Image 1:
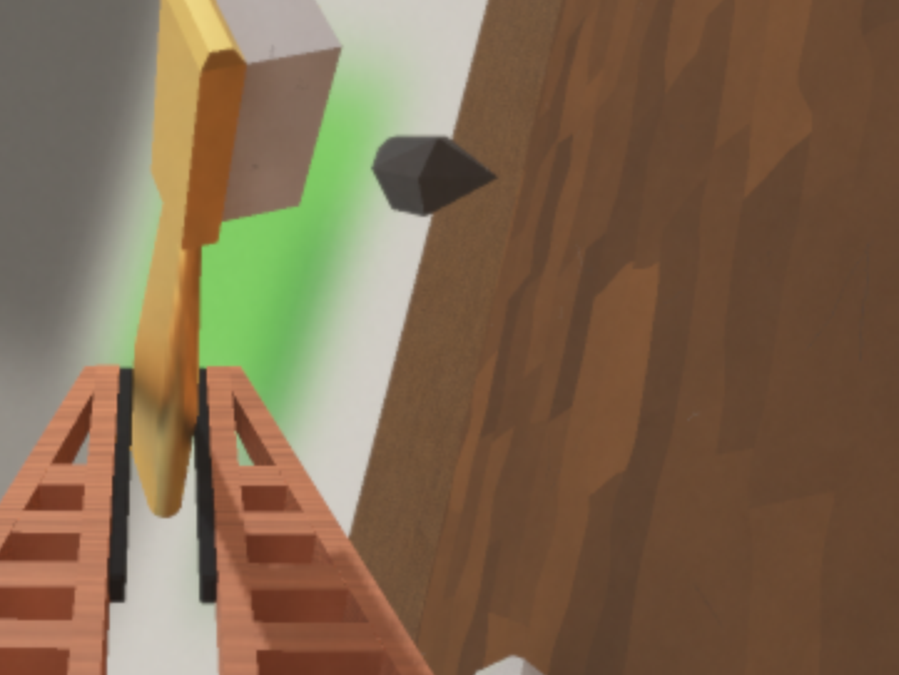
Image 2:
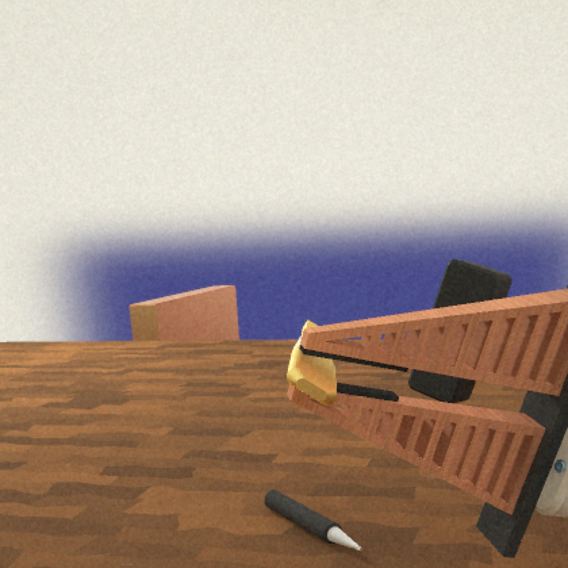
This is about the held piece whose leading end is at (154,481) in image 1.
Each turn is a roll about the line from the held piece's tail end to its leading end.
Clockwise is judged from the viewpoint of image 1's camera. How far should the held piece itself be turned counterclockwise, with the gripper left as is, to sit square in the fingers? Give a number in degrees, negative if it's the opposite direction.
-17
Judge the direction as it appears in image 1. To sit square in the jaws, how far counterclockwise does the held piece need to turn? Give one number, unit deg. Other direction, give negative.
-17
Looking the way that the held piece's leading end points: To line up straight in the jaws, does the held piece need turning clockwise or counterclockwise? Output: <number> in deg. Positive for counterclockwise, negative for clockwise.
-17
